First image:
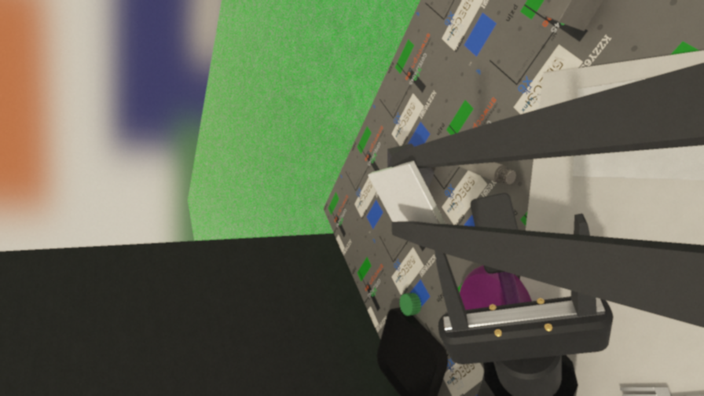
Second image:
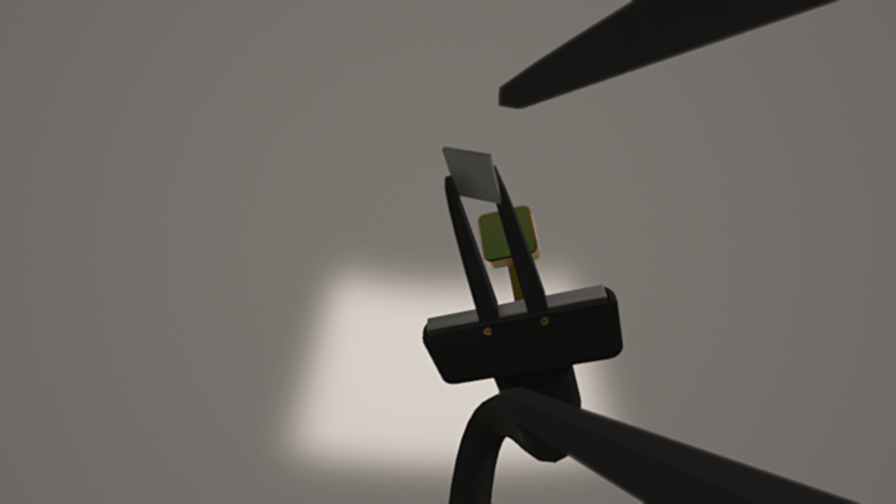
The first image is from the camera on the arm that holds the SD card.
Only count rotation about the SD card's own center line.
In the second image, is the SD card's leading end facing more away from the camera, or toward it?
toward
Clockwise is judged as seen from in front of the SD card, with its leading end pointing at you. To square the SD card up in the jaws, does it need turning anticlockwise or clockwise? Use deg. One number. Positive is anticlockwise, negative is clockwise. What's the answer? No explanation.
+28.9
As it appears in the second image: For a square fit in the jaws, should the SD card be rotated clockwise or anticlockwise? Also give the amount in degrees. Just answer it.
anticlockwise, 28.9°
